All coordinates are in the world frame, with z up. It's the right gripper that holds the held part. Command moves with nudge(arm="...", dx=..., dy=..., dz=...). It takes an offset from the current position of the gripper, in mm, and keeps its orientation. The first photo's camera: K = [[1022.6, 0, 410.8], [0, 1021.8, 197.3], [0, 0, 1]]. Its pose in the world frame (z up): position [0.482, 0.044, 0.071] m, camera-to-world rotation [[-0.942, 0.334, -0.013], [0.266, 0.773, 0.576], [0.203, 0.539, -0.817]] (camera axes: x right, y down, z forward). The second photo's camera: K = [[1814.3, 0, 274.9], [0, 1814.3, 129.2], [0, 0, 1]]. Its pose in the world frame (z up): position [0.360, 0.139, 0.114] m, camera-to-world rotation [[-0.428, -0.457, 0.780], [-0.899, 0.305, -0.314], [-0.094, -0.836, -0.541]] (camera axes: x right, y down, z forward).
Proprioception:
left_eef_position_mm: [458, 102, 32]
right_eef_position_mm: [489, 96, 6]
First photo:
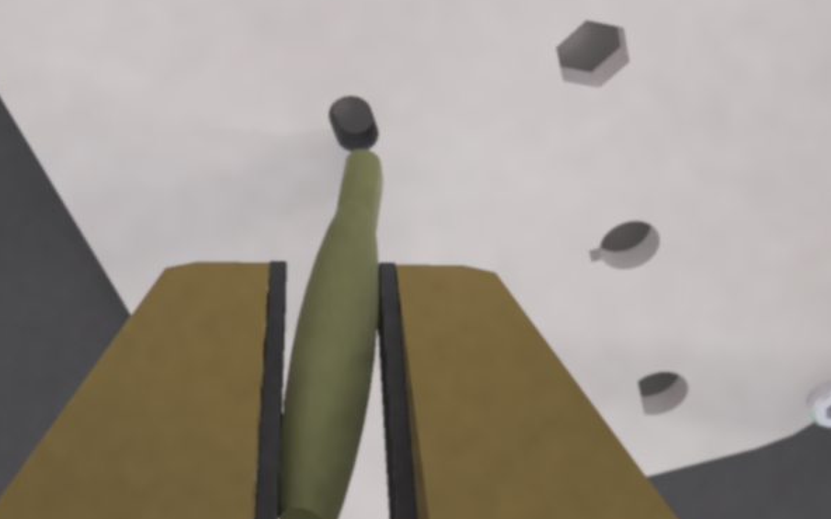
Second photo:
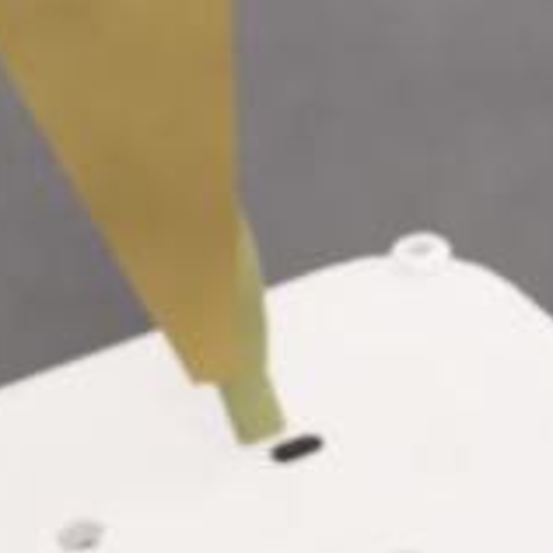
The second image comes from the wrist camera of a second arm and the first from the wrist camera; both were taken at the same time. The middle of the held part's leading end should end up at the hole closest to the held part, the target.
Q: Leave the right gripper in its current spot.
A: nudge(arm="right", dx=0, dy=0, dz=0)
